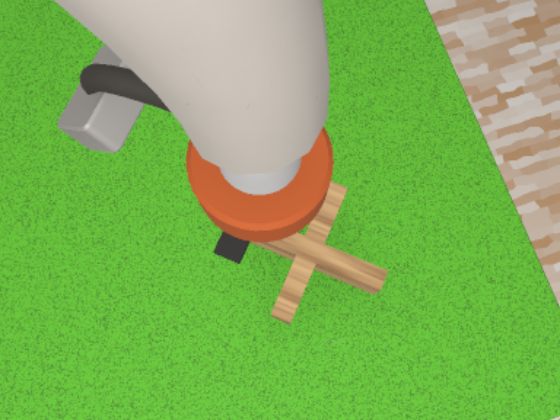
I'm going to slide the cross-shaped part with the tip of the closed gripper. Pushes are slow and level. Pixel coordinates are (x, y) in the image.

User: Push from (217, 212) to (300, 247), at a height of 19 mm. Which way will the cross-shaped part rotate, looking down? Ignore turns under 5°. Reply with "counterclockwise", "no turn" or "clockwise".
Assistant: no turn
